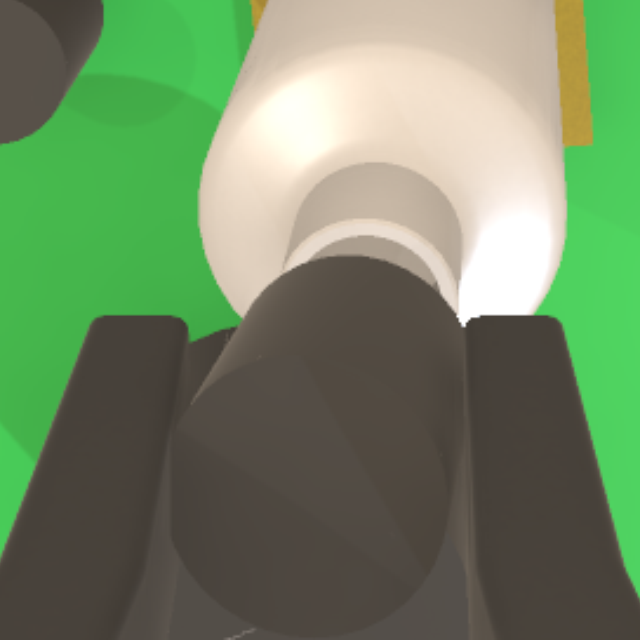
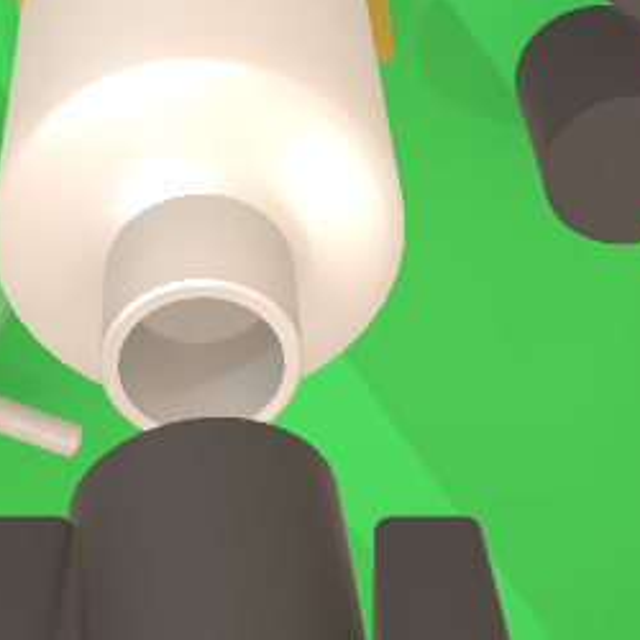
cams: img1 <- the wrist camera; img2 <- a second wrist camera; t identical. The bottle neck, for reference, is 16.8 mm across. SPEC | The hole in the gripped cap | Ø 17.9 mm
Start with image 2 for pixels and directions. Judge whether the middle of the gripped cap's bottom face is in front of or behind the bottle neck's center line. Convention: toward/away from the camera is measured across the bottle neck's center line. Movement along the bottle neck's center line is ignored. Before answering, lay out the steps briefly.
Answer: Image 2: leading end at [204, 510], bottle neck at [201, 366]
Image 1: leading end at [353, 375], bottle neck at [367, 305]
Let g be the gap along the axis, d the offset away from image 2's camera, and s the offset to the right in image 2
s ≈ 0.0 mm
In image 2 it looks 10.7 mm out along the axis: 0.6 g + 0.8 d = 10.7
In image 1 it looks 5.8 mm out along the axis: 0.46 g - 0.88 d + 0.13 s = 5.8
Solving: g = 15.7 mm, d = 1.6 mm
So: Behind
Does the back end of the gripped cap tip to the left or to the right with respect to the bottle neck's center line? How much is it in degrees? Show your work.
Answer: Leading end at [204, 510]
10 mm back along its center line: [216, 618]
If it were straight, that would be at [205, 605]
The difference has a component of 10.0 px to the right
At about 13.98 px/mm, that's 10.0 / 13.98 = 0.7 mm
Its back end leans asin(0.7 / 10) = 4° that way, so its leading end points to the left
So: Right, 4°
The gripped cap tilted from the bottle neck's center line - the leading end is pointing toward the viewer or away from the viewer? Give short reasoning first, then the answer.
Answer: If it were straight, the gripped cap would be seen about 41° from end-on
It's seen about 49° from end-on
Its back end leans 49 - 41 = 8° away from the viewer, so its leading end points toward the viewer
So: Toward
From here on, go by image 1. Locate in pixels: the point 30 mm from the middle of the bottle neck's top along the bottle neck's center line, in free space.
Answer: [337, 491]
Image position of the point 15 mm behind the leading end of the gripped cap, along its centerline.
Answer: [323, 449]
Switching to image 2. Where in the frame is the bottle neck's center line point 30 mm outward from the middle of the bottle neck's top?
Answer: [206, 633]
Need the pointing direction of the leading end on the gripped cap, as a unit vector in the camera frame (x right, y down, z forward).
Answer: [-0.13, -0.56, 0.82]
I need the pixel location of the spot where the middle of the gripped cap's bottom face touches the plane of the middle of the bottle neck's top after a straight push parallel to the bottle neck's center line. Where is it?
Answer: [201, 382]
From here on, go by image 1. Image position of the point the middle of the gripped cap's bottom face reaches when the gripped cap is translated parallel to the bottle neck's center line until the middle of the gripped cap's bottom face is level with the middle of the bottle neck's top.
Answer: [367, 288]
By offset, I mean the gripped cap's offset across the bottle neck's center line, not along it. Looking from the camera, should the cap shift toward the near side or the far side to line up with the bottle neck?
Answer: Far side
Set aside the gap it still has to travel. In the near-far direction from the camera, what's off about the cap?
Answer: It's too near the camera.
